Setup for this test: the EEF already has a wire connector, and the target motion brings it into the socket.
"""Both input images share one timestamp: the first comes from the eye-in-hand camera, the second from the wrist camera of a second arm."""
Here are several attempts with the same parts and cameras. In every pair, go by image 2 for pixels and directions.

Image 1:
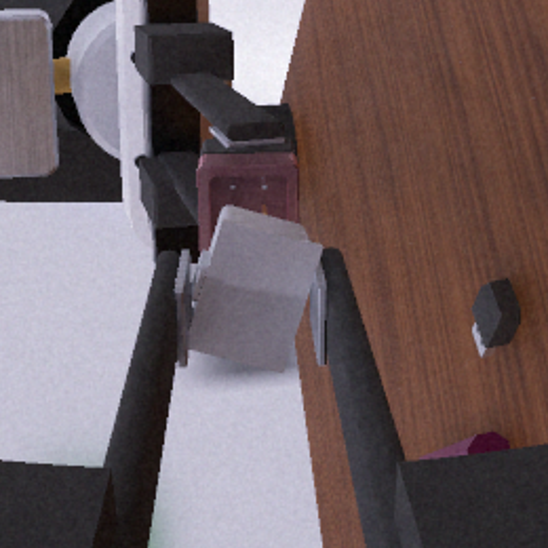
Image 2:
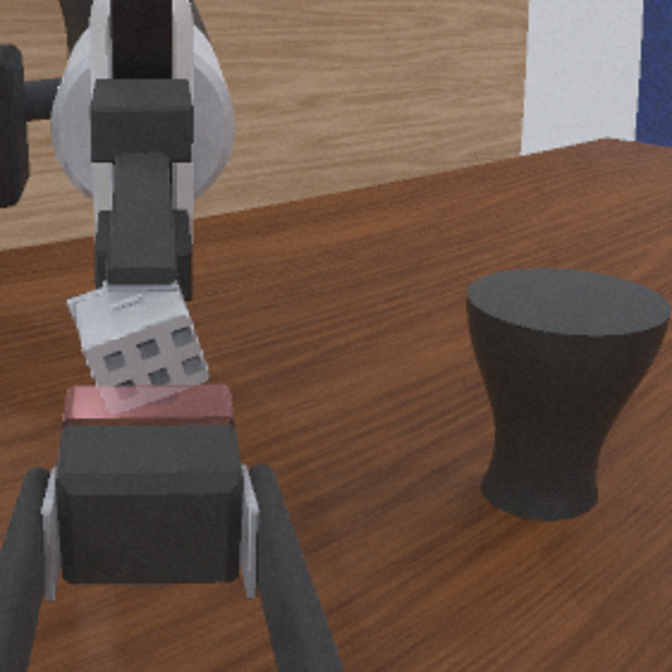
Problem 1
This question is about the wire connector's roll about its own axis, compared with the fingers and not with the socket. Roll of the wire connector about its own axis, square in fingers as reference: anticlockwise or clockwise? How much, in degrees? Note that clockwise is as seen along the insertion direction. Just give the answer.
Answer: clockwise, 17.4 degrees
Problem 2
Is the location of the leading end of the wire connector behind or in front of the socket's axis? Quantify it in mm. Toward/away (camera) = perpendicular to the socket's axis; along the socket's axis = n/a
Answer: in front, 0.1 mm
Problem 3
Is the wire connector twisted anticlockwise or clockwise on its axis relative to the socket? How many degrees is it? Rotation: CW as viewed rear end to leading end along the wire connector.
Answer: clockwise, 17.5 degrees
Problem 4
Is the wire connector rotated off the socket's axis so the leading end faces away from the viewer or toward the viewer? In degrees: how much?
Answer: toward, 1.3 degrees

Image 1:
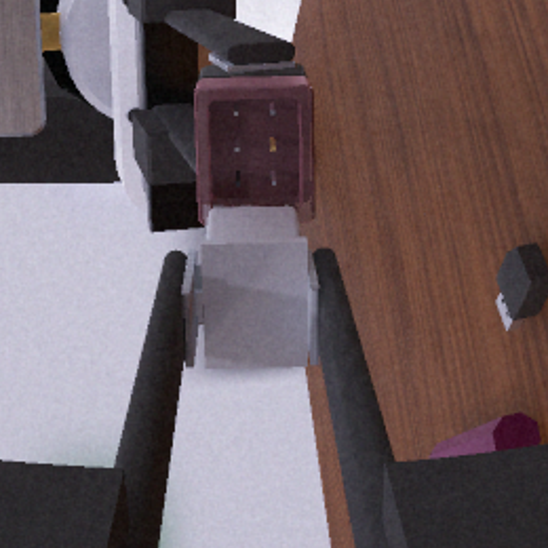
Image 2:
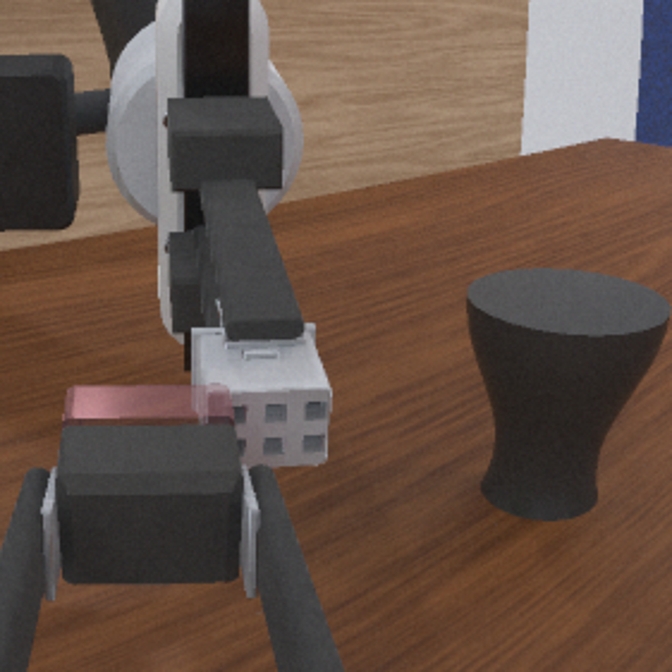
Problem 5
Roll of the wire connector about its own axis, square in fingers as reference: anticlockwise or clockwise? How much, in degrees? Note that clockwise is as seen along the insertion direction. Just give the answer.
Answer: 0.0 degrees
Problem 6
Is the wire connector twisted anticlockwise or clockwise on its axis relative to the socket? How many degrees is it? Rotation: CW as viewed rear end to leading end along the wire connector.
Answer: clockwise, 0.3 degrees
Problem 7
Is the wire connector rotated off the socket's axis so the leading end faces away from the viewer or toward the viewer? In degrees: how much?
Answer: 0.0 degrees

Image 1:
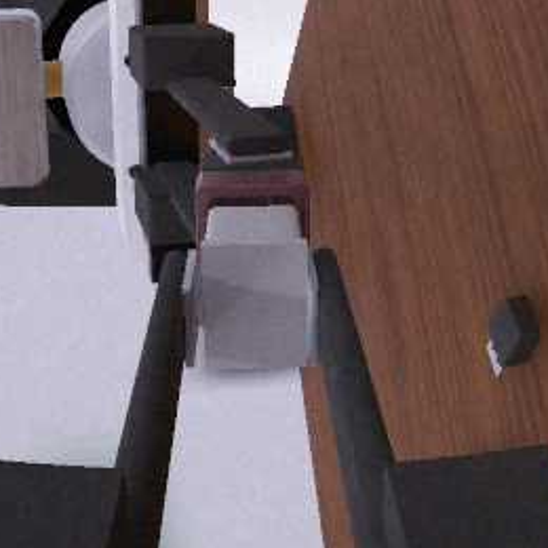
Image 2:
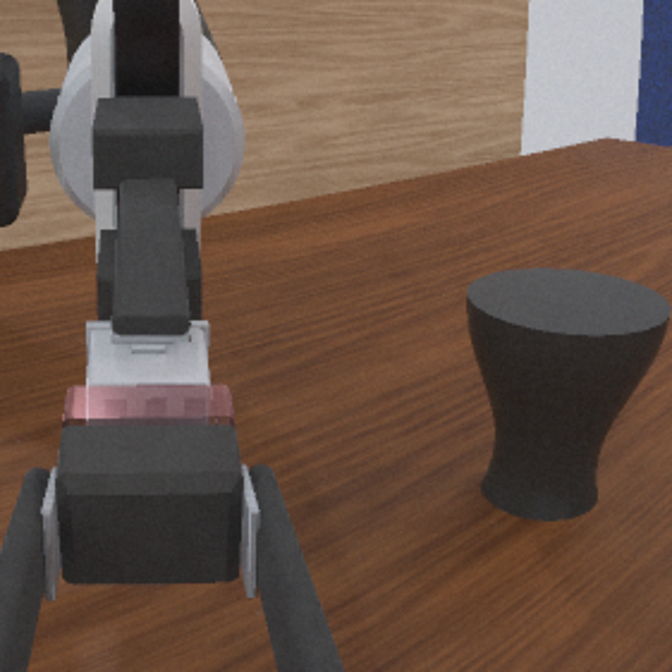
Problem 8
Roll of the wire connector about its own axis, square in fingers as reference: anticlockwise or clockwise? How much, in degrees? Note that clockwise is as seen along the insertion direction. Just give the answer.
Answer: 0.0 degrees
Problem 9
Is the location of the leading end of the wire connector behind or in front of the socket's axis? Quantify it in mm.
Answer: 0.0 mm
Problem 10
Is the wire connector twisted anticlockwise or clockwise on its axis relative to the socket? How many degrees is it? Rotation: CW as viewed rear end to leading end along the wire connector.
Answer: 0.0 degrees
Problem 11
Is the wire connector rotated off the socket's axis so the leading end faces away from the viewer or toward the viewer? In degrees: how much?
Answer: 0.0 degrees

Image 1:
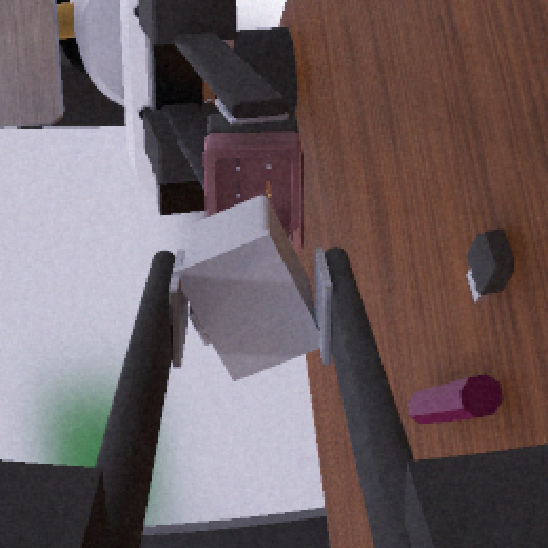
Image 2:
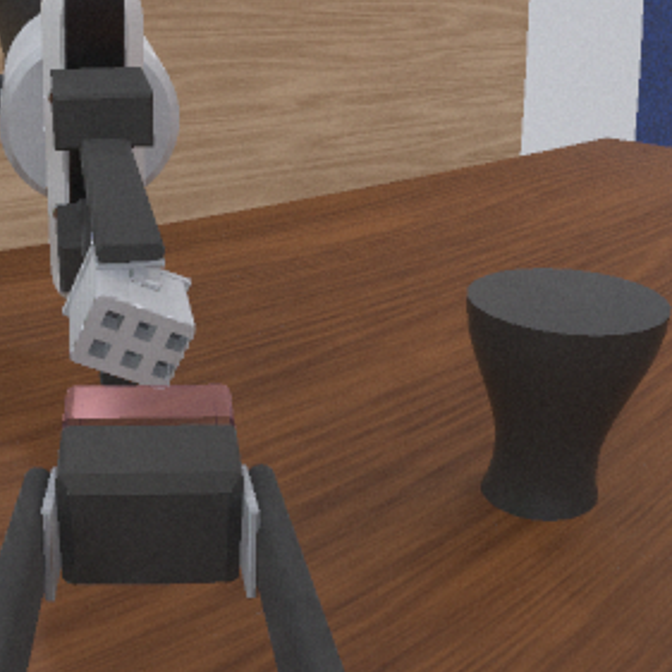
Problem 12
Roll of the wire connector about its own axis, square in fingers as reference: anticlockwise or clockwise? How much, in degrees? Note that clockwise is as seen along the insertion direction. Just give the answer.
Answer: anticlockwise, 23.7 degrees
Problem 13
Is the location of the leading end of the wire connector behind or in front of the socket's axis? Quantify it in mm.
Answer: in front, 1.1 mm
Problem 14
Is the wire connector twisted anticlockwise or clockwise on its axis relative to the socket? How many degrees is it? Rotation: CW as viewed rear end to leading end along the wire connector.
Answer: anticlockwise, 23.7 degrees
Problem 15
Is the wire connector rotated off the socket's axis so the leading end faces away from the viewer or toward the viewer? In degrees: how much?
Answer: toward, 0.2 degrees
